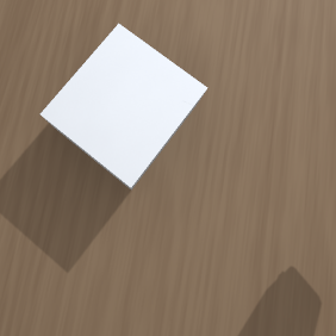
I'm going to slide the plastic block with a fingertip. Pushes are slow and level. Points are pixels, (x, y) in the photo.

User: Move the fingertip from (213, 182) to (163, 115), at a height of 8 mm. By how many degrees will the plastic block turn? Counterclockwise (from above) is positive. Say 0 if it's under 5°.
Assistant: 6
